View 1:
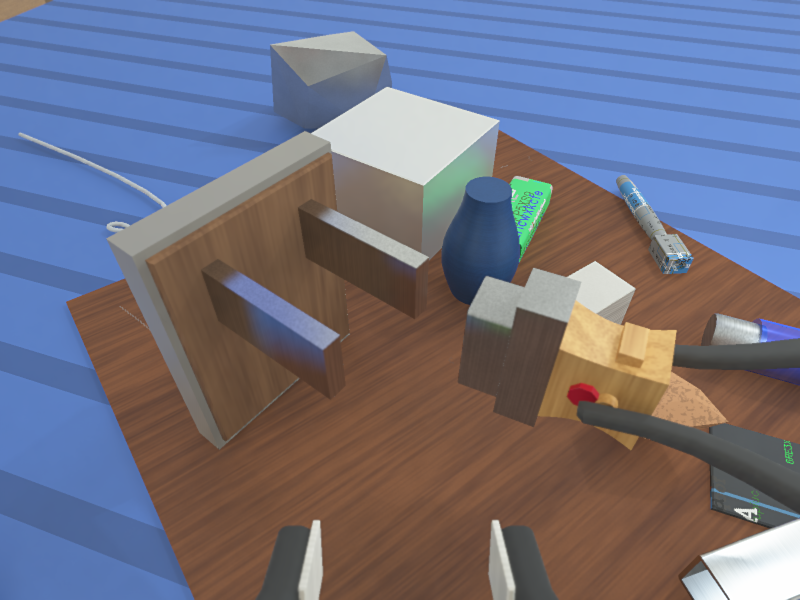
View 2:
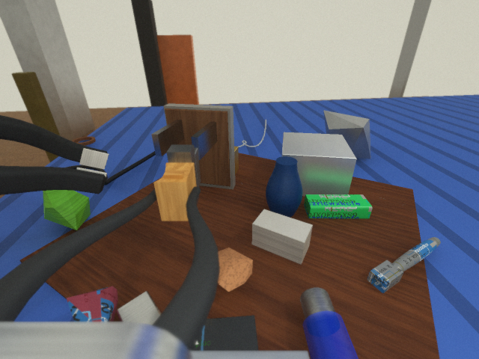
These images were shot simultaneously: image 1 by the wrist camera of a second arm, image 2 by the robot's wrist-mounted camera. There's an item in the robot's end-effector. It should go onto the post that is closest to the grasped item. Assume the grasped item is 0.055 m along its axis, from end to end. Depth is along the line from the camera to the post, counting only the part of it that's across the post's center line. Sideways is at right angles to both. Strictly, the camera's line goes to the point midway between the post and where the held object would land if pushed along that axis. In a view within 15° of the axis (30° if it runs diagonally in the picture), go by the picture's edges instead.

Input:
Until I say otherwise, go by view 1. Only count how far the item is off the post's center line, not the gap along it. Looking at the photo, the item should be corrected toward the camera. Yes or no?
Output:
Yes
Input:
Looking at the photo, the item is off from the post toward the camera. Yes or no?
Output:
No
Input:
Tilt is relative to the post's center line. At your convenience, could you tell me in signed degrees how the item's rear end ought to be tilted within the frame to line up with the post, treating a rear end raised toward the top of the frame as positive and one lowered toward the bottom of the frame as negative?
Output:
-10°
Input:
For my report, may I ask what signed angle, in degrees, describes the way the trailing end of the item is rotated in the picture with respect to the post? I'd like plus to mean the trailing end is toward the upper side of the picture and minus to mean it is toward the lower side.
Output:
+10°
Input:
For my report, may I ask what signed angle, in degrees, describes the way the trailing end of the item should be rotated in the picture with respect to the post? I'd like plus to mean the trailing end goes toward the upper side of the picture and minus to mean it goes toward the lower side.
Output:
-10°
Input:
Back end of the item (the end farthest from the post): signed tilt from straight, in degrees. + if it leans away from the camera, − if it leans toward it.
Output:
9°
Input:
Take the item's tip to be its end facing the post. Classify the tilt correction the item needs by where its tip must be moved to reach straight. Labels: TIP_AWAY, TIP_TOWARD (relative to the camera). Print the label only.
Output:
TIP_AWAY
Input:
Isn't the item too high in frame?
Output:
No
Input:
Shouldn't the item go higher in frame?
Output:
Yes
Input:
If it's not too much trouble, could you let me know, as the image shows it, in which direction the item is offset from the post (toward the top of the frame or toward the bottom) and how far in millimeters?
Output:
Toward the bottom of the frame, 4.3 mm
